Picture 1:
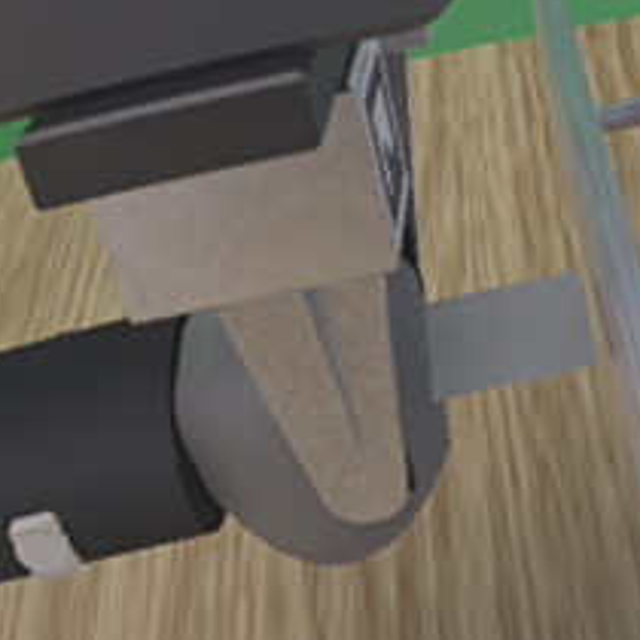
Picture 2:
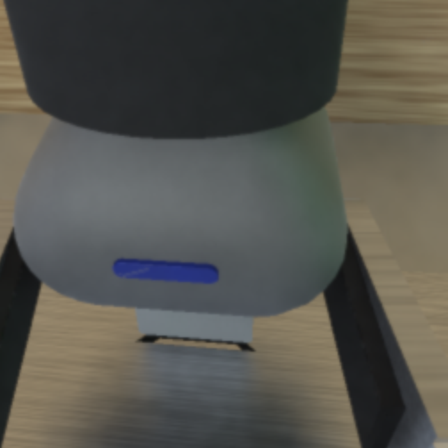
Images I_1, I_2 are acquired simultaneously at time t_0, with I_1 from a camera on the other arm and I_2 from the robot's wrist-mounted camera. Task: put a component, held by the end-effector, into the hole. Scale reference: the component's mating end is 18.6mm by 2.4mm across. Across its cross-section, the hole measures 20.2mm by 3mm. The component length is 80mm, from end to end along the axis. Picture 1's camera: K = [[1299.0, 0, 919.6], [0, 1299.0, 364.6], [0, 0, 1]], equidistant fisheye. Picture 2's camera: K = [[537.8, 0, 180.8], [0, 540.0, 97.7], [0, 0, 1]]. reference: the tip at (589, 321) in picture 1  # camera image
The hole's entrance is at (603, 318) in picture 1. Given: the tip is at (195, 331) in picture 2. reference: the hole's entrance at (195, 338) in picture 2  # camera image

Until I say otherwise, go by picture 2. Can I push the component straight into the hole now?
Yes. It's lined up and straight, so push it straight in.
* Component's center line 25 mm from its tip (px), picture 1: (390, 367)
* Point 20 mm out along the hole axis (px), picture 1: (443, 354)
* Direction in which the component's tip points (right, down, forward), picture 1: [0.94, -0.22, 0.26]
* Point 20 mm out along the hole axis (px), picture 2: (190, 259)
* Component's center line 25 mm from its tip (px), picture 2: (188, 227)
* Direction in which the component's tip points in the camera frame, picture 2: [0.06, 0.82, 0.57]
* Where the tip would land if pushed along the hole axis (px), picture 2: (196, 337)
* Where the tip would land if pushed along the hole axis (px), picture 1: (603, 318)
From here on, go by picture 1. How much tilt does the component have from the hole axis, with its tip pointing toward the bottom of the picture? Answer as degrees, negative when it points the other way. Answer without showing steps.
0
